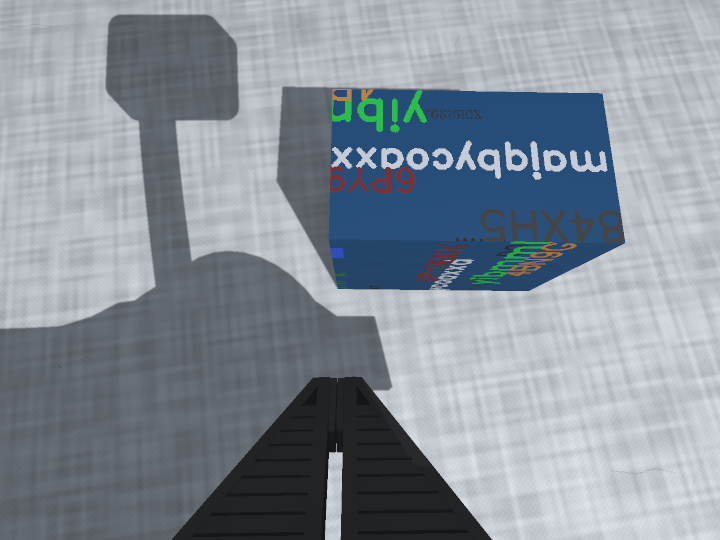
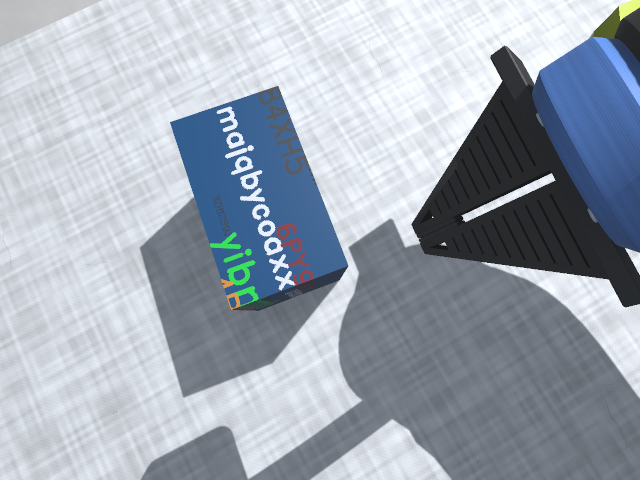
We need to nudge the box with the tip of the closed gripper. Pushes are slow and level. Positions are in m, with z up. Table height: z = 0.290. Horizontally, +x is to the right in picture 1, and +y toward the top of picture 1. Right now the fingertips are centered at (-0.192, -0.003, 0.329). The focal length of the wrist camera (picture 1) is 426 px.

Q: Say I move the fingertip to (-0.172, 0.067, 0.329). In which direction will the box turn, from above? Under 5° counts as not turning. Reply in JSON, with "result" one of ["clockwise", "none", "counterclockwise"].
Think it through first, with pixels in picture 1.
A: The push goes from (337, 388) to (400, 175).
In picture 1, it goes mostly up.
The center of mass is at (447, 207). Projected to the push's height, it's at (451, 200).
The push's line passes left of the center of mass.
Pushing up, left of the center of mass, turns it clockwise.
Answer: {"result": "clockwise"}

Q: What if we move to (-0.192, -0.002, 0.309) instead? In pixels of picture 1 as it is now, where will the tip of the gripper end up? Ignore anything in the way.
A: (339, 384)

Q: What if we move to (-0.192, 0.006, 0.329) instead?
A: (338, 357)

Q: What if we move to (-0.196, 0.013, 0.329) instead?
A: (327, 333)

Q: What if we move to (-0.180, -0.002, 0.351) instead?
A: (386, 384)
